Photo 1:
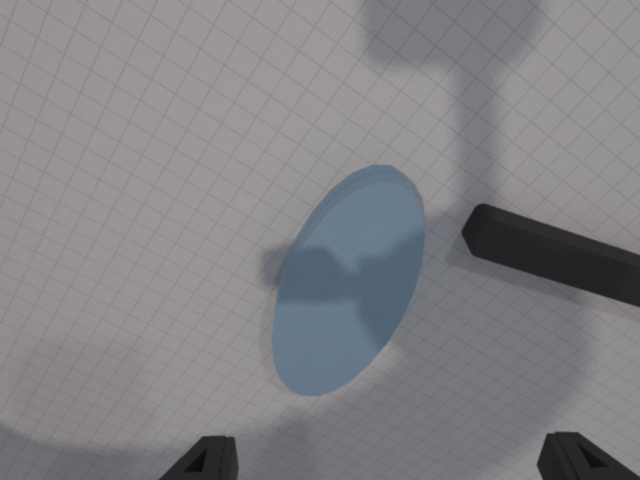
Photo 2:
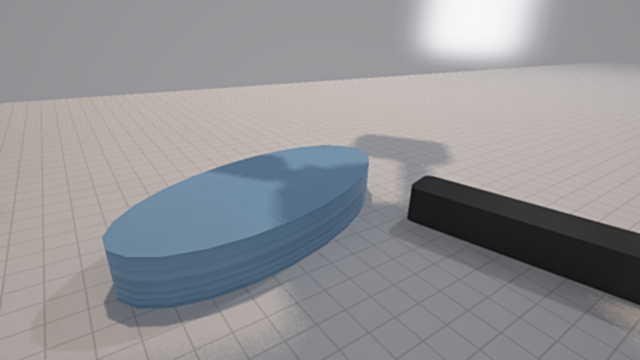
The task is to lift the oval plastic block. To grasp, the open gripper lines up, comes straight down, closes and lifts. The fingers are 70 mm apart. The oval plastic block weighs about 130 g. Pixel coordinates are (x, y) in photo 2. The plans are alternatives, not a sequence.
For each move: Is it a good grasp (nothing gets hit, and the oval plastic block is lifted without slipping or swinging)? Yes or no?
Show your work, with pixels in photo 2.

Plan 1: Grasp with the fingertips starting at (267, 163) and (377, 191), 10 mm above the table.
Way in: clear.
The fingers overlap it by 10 mm from their tips.
Width at the pads: 56 mm
Once gripped, the pads press on it about 15° from head-on.
Weight: about 130 g
Center of mass: (269, 202), 40 mm horizontally from the middle of where it's gripped
The pads can hold that.
Answer: Yes

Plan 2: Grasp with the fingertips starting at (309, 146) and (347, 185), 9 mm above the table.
Way in: a finger hits the oval plastic block at (359, 167).
Answer: No

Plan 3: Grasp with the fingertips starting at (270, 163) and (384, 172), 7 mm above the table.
Way in: clear.
The fingers overlap it by 13 mm from their tips.
They meet a corner or a slope.
That's too steep for friction to hold.
Answer: No
